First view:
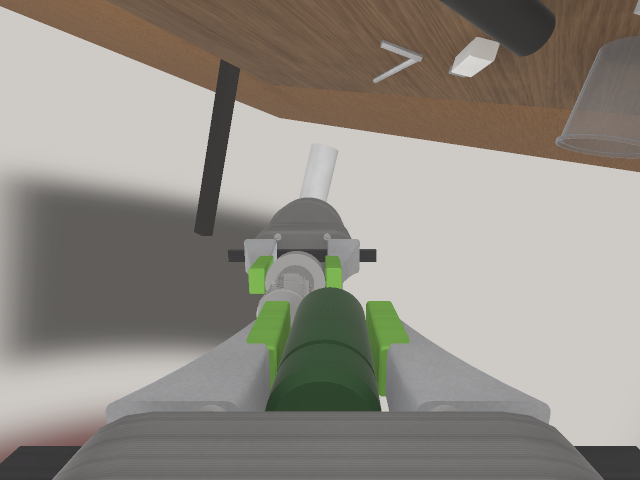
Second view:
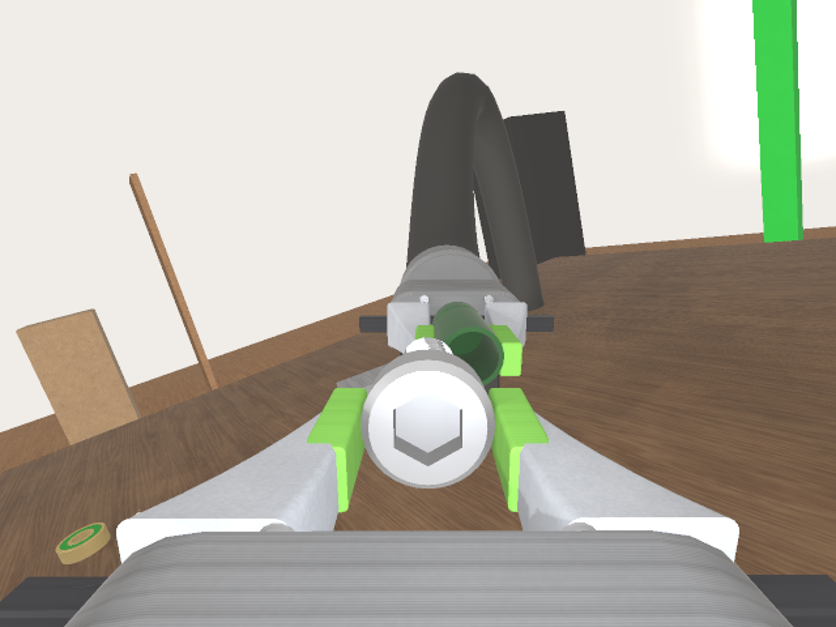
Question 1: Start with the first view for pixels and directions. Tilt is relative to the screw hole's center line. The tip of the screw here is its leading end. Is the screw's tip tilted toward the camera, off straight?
Yes.
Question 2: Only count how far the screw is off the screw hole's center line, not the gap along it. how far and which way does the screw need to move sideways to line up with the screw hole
16.7 mm right
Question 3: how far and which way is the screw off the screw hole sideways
16.7 mm left
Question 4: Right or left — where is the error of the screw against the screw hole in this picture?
Left
